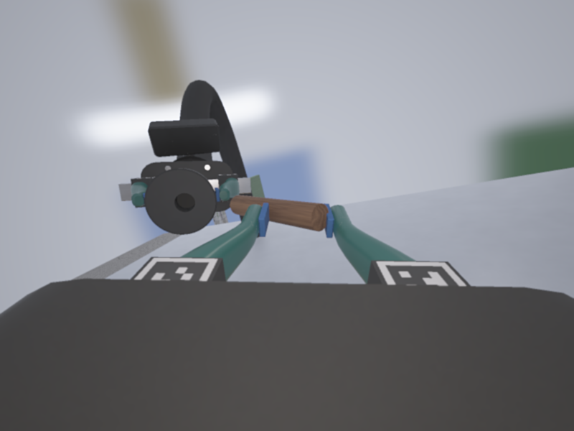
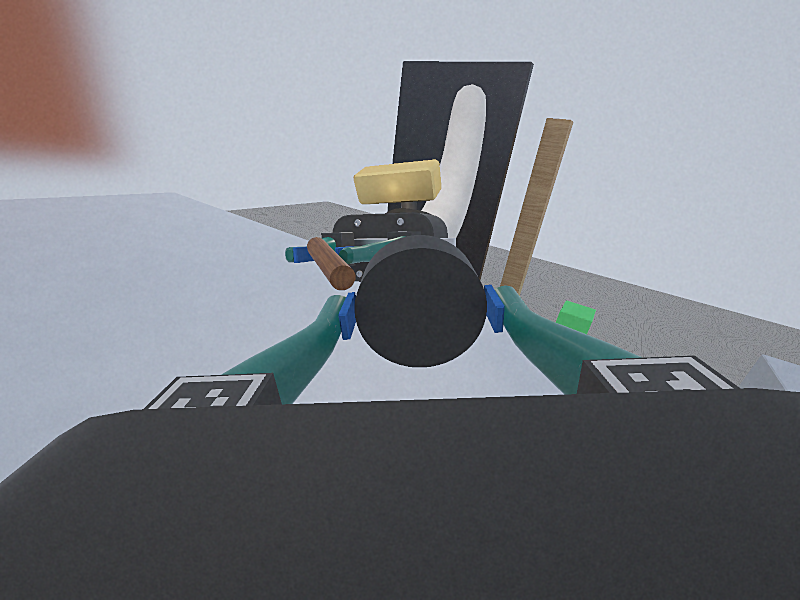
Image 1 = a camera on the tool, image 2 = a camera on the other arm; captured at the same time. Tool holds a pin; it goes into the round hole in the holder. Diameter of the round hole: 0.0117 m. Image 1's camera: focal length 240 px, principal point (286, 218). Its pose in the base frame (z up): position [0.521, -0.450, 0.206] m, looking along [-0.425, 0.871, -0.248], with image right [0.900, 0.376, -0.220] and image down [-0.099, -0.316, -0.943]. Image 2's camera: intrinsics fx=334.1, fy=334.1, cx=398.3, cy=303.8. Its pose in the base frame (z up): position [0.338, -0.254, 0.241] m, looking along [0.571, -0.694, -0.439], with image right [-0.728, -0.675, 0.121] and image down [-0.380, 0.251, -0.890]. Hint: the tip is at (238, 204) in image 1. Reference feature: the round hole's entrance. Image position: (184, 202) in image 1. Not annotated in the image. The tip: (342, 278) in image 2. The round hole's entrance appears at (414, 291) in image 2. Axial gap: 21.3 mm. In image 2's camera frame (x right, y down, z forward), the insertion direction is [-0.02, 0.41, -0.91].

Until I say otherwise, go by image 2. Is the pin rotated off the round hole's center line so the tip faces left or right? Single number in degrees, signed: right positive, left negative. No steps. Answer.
23

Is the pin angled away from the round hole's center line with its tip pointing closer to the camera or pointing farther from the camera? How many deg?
7 degrees closer

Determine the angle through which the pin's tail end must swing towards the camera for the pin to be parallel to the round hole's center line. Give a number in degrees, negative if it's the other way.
7

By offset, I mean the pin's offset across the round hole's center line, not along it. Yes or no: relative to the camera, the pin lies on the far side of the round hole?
Yes

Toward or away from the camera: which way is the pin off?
Away from the camera
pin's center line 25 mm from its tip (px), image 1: (266, 209)
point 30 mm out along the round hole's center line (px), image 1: (180, 210)
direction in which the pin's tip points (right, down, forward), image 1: [-0.68, -0.12, 0.72]
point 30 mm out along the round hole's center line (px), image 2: (412, 265)
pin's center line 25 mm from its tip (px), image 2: (329, 262)
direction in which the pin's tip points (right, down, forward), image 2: [0.39, 0.37, -0.84]
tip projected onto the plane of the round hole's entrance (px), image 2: (332, 298)
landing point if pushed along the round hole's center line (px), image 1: (234, 200)
